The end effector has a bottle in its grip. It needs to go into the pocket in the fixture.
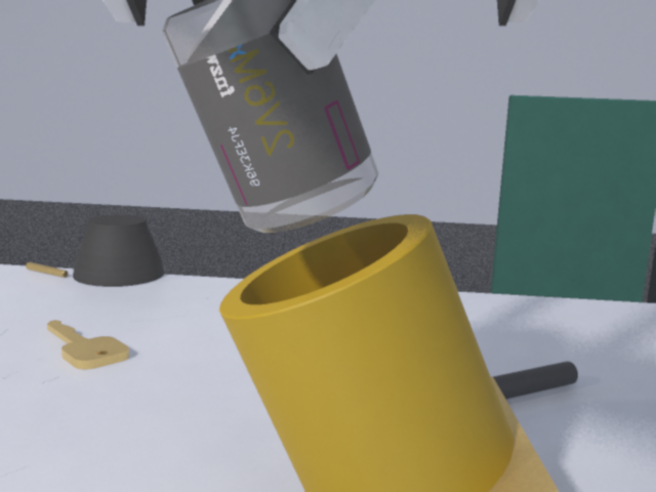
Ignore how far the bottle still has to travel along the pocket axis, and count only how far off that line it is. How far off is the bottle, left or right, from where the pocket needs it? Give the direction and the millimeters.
3.3 mm right

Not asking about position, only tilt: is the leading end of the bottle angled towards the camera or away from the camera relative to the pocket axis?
away

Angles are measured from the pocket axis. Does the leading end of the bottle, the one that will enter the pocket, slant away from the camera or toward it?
away

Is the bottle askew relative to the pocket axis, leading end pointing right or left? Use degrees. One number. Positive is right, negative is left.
-1.4

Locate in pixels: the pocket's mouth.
(323, 261)

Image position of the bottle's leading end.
(314, 204)

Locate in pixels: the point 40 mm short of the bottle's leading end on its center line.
(247, 34)

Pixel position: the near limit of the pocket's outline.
(331, 284)

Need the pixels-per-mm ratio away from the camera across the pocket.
1.0

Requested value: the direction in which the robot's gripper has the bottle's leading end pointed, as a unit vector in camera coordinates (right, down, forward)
[0.35, 0.88, 0.33]

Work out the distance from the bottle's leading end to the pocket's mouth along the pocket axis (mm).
13.4 mm

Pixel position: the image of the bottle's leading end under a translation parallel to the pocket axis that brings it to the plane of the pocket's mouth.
(336, 256)

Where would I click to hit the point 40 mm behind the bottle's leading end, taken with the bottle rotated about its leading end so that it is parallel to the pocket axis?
(243, 36)
